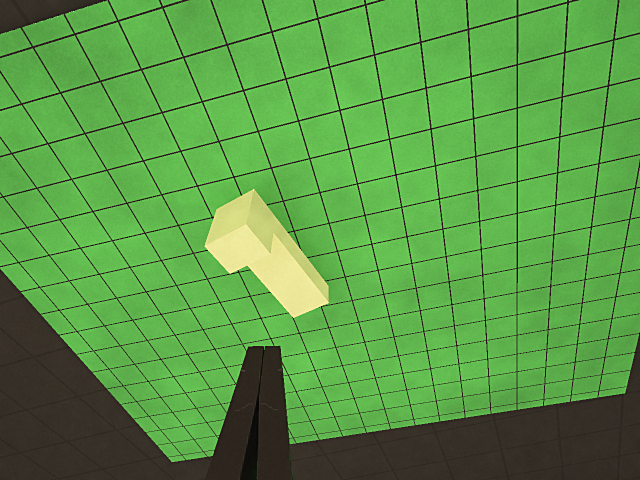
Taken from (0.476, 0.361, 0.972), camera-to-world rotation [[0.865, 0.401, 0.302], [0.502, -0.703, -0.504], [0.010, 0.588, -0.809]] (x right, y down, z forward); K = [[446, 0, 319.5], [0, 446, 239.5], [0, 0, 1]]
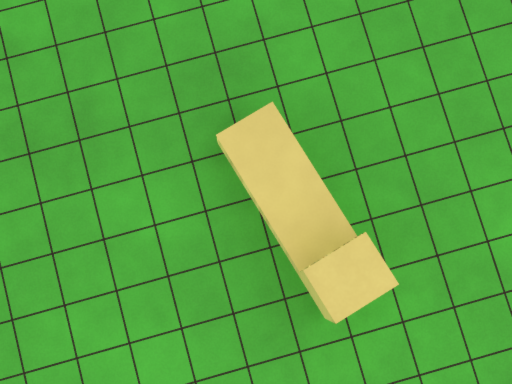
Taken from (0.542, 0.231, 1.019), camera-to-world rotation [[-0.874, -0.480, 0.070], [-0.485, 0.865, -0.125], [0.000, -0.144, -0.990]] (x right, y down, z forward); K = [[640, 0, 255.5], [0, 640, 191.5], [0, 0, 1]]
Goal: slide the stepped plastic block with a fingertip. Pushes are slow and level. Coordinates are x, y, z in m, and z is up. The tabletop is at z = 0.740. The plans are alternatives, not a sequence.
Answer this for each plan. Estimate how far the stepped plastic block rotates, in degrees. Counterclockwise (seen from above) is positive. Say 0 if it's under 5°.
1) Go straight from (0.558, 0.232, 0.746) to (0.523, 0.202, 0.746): 17
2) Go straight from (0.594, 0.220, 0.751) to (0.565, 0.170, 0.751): -28
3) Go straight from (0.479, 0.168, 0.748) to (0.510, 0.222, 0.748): -32
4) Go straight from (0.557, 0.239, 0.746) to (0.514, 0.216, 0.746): 26
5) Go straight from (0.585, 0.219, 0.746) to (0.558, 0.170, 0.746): -36
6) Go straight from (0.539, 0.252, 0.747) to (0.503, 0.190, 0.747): 51
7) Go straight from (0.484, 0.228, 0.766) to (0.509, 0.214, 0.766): 0
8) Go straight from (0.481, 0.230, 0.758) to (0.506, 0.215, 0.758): 0
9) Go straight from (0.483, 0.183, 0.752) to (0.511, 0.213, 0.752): -23
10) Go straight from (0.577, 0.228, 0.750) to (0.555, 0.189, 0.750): -24
